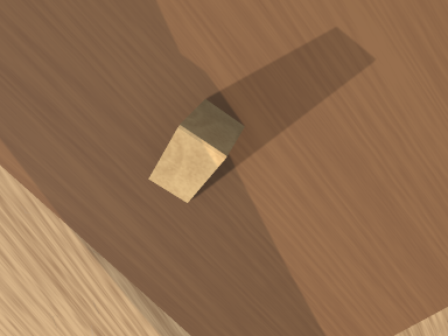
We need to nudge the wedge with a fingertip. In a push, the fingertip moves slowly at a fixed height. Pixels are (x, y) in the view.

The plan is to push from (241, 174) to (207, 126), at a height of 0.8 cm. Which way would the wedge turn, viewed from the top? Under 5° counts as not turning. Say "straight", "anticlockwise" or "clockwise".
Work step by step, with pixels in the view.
In the view, it goes mostly up.
The center of mass is at (197, 150). Projected to the push's height, it's at (201, 145).
The push's line passes right of the center of mass.
Pushing up, right of the center of mass, turns it counterclockwise.
Answer: anticlockwise
